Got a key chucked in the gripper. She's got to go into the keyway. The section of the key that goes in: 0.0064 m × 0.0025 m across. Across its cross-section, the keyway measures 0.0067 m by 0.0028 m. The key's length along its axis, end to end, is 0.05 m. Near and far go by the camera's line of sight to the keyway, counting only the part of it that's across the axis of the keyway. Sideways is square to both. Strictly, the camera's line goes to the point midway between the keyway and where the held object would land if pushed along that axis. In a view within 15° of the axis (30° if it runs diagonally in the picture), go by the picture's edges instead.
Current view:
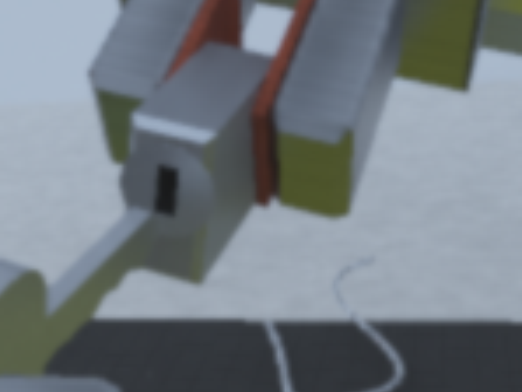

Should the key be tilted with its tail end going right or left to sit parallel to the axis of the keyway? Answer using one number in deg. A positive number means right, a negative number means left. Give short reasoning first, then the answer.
Tip at (151, 222)
30 mm back along its center line: (12, 363)
If it were straight, that would be at (30, 370)
The difference has a component of 17.6 px left
At about 10.74 px/mm, that's 17.6 / 10.74 = 1.6 mm
Its tail end leans asin(1.6 / 30) = 3° that way, so its tip points right
Answer: +3
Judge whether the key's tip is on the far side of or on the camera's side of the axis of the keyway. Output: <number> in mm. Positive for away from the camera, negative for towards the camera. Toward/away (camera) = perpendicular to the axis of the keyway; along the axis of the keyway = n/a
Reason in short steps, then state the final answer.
Tip at (151, 222), keyway at (166, 190)
Gap along the axis ≈ 5.2 mm
Pushed straight in, it lands at (168, 202)
Its miss has a component of 8.5 px away from the camera
Scale that way ≈ 6.83 px/mm
Offset = 8.5 / 6.83 = 1.2 mm
Answer: +1.2
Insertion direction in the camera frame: [0.36, -0.35, 0.86]
